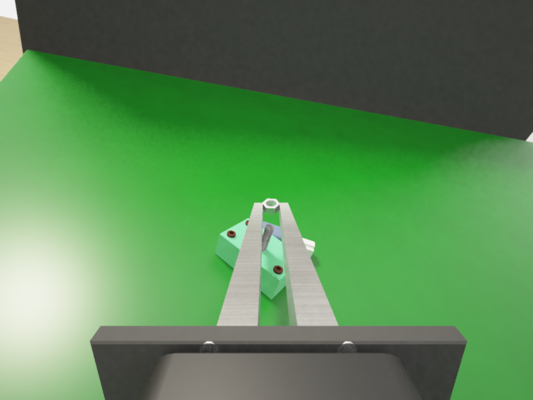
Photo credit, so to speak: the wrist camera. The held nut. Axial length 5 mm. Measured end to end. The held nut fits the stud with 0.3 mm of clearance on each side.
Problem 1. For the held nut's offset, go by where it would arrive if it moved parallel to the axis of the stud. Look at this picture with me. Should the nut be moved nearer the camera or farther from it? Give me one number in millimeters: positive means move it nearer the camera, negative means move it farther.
+6.5 mm

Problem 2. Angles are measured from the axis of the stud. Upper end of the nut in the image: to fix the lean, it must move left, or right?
right

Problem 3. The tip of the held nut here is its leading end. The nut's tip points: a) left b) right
b

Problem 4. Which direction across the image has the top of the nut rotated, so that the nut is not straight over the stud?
Left

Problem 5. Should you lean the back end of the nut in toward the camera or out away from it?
away

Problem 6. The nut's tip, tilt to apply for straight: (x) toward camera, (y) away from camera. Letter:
x

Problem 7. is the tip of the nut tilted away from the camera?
yes

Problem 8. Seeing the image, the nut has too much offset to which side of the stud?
The left
